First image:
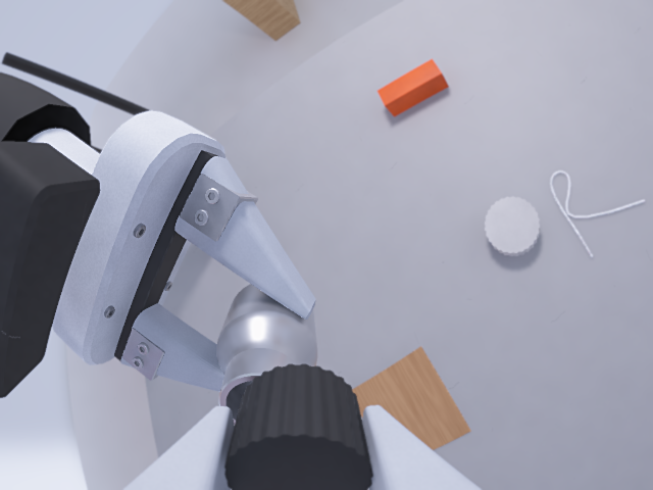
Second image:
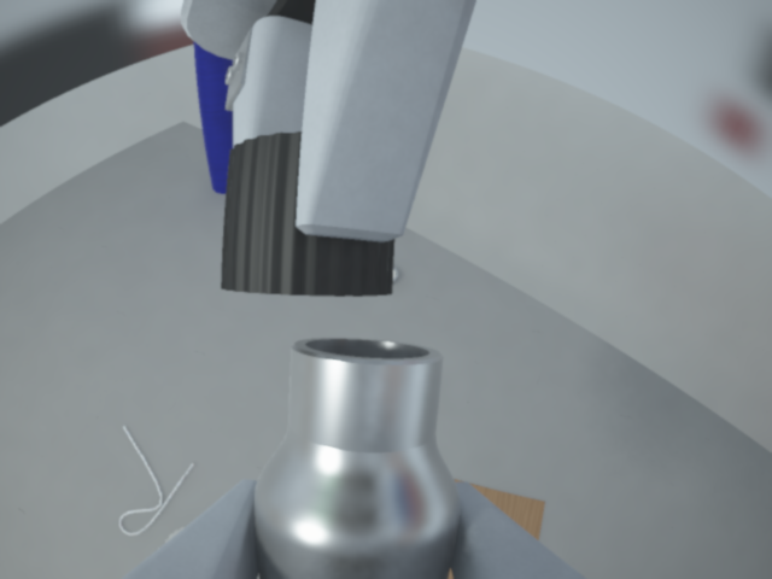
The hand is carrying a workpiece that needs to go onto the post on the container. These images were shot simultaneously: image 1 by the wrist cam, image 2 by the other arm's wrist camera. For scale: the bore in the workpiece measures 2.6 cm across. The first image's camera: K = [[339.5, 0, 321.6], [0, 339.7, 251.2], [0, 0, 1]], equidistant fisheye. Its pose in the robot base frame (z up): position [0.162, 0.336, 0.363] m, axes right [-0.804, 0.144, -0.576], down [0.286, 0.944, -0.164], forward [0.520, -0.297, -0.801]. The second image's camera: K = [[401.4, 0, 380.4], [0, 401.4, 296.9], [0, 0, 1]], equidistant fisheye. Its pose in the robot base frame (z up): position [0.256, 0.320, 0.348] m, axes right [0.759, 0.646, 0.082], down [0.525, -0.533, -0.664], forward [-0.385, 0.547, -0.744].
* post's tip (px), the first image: (260, 407)
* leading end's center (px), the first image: (299, 411)
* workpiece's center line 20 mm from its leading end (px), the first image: (298, 472)
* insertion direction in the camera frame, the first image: [-0.07, -0.30, 0.95]
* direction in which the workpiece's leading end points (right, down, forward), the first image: [-0.04, -0.25, 0.97]
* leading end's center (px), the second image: (306, 290)
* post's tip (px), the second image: (367, 347)
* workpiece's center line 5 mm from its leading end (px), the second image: (307, 261)
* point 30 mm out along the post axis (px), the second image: (381, 162)
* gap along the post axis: 8.3 mm
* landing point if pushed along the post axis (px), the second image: (303, 337)
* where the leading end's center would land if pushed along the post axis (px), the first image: (299, 390)
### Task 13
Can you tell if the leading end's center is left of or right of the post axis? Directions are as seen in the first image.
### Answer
right
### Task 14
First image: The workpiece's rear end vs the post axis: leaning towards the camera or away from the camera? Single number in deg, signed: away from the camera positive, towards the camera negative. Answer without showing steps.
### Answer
-2.9
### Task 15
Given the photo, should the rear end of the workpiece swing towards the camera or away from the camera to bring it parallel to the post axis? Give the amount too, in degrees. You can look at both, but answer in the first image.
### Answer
away, 2.9°
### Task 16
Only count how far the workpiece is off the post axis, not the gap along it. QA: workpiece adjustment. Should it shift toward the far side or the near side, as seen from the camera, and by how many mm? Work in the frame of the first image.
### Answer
Far side, 7.3 mm
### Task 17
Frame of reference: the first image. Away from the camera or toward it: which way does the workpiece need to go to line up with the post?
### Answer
away
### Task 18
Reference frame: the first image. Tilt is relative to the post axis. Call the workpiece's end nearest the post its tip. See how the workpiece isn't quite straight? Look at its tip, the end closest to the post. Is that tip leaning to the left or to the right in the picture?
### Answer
Right
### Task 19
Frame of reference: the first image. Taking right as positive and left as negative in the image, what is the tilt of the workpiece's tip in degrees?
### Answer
1.8°
